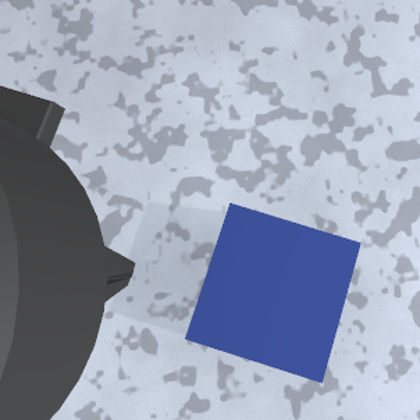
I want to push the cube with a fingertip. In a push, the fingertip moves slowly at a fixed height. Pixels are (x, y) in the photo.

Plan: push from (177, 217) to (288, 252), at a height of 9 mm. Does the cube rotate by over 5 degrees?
Yes.

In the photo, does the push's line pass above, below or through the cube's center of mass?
Above it

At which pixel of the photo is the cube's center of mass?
(277, 285)

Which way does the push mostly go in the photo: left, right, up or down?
right
